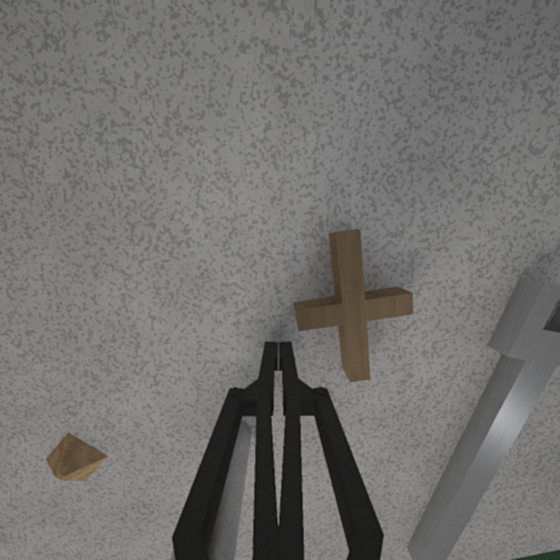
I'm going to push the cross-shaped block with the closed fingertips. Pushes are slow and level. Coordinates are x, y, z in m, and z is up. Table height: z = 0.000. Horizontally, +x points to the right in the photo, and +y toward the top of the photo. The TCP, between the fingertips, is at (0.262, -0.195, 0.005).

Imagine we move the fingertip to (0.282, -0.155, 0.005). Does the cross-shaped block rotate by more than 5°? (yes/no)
yes

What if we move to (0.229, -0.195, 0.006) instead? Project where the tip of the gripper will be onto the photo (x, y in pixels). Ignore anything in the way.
(232, 348)

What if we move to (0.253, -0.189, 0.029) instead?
(263, 360)
